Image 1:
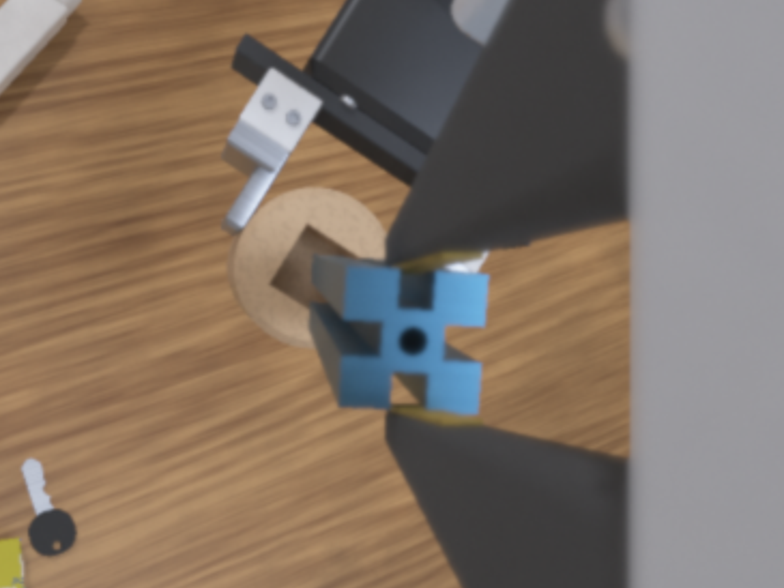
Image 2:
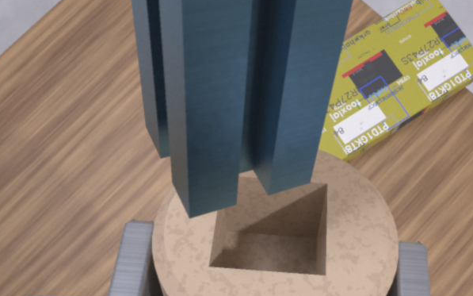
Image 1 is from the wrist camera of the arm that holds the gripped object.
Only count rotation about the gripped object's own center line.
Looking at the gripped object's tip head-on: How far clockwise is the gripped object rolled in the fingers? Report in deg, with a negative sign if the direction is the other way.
-3.1
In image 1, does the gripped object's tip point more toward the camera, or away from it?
Away
